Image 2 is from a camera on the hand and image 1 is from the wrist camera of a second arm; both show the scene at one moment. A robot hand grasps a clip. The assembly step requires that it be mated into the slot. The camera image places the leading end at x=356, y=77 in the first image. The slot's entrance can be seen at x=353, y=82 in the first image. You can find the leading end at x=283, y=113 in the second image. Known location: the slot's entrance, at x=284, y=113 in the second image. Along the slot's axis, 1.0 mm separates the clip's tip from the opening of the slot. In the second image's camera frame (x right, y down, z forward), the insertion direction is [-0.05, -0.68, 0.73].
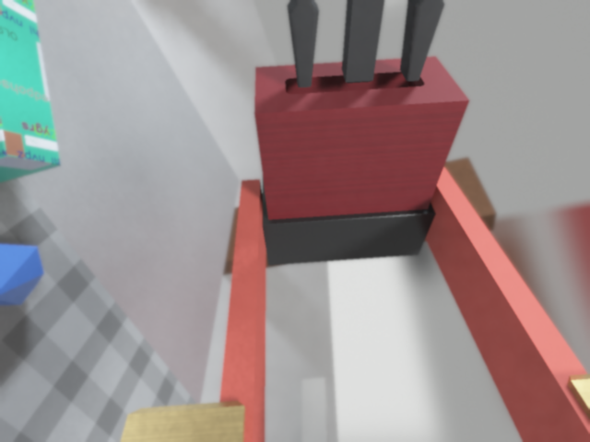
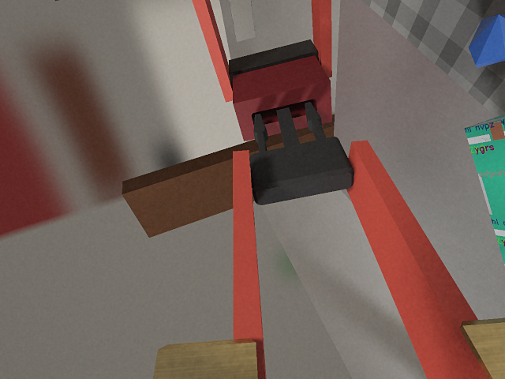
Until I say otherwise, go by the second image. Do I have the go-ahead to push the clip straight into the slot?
Yes. It's lined up and straight, so guide it straight in.
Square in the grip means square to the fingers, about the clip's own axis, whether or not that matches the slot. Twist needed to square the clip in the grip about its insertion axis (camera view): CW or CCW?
CW
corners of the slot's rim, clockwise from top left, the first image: x=284, y=78, x=416, y=70, x=426, y=86, x=286, y=94
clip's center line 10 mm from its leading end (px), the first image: x=363, y=16
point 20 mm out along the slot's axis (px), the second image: x=292, y=141
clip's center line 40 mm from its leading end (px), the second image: x=301, y=182
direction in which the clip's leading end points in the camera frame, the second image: [-0.05, -0.68, 0.73]
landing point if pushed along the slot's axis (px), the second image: x=283, y=112
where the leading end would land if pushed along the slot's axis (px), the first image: x=356, y=82
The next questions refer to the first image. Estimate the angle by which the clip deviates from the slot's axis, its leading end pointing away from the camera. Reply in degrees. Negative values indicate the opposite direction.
0
